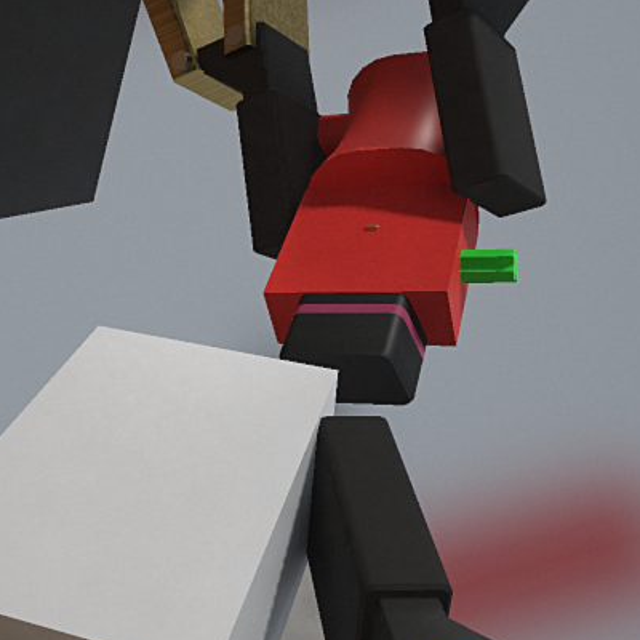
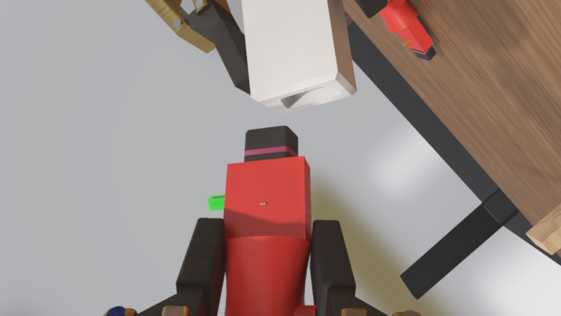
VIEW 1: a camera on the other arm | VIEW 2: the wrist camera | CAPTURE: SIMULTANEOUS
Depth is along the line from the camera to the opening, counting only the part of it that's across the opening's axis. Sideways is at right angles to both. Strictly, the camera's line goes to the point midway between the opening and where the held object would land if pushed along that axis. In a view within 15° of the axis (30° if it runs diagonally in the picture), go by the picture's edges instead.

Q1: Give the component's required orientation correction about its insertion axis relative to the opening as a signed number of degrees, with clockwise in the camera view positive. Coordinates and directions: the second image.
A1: -12.7°

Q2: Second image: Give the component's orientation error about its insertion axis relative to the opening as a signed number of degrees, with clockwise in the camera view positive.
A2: 12.7°

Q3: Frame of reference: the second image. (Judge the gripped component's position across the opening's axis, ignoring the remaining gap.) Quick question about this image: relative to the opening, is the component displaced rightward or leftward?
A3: It's displaced leftward.

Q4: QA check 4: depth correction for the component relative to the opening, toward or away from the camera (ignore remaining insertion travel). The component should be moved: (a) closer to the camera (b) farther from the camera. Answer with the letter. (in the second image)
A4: a

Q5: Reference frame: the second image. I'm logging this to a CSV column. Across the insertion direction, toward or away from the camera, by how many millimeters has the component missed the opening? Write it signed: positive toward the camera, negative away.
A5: -5

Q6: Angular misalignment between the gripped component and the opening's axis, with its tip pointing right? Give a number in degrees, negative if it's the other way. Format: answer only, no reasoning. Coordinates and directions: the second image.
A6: 6.0

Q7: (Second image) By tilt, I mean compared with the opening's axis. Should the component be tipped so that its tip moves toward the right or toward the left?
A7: Its tip should move toward the left.

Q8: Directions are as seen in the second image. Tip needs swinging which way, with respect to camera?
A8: Toward the camera.
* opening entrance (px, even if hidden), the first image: (206, 407)
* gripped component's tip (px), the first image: (339, 379)
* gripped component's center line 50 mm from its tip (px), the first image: (392, 206)
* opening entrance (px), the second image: (308, 97)
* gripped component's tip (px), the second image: (270, 133)
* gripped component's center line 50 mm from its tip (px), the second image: (266, 249)
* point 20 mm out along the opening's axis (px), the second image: (314, 142)
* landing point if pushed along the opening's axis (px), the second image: (267, 107)
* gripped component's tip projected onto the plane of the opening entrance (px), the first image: (323, 418)

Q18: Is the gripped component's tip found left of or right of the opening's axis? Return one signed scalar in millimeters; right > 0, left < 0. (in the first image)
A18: 17

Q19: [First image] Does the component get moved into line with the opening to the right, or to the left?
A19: left
